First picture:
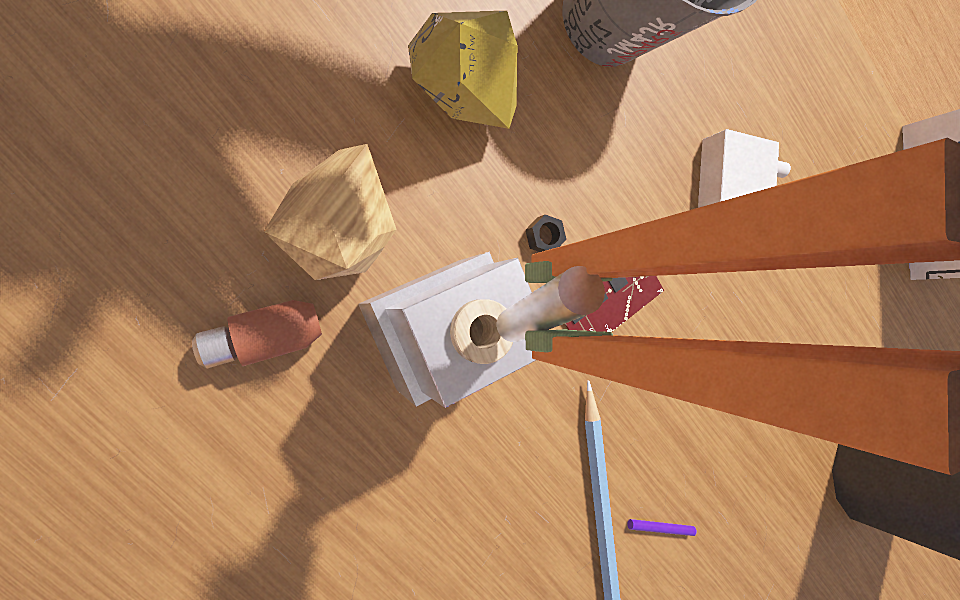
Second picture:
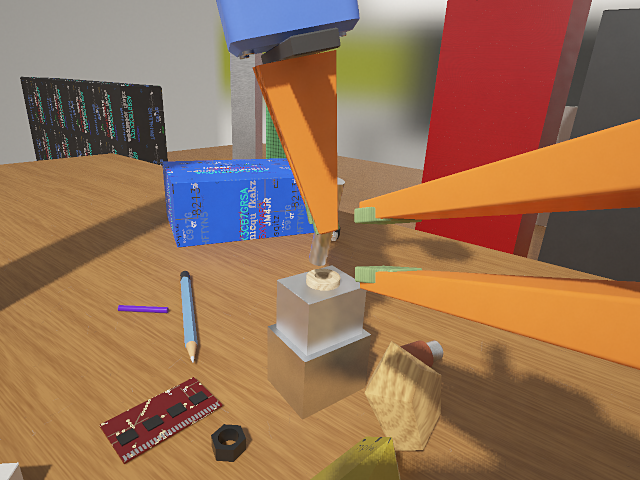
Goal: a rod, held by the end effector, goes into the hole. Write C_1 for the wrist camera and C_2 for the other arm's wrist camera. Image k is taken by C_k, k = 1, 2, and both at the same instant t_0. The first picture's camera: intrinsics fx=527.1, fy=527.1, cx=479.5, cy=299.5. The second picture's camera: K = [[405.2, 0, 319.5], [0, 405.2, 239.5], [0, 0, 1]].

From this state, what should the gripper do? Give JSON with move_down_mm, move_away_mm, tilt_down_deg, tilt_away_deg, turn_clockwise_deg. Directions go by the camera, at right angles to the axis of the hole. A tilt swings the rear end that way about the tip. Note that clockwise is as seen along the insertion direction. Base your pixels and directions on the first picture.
{"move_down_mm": 2.9, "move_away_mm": -4.4, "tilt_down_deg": 9, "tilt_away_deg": 7, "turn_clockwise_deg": 0}
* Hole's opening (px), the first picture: (485, 331)
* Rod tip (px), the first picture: (513, 325)
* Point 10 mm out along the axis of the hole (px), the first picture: (497, 333)
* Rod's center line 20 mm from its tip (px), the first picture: (535, 313)
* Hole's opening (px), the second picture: (323, 275)
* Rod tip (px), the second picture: (317, 260)
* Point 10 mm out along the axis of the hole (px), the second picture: (324, 260)
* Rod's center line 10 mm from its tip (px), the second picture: (320, 245)
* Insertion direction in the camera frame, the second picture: [-0.05, 0.93, 0.36]
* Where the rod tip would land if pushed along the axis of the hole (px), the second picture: (316, 277)
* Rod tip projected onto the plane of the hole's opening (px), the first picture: (499, 323)
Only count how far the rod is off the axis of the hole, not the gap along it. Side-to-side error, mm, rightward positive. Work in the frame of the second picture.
-4.0 mm
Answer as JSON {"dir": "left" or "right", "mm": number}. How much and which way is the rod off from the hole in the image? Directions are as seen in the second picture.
{"dir": "left", "mm": 4.0}
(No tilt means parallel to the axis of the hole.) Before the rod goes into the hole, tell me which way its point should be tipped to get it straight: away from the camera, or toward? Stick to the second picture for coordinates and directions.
Toward
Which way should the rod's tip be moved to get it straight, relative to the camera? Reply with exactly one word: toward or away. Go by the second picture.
toward
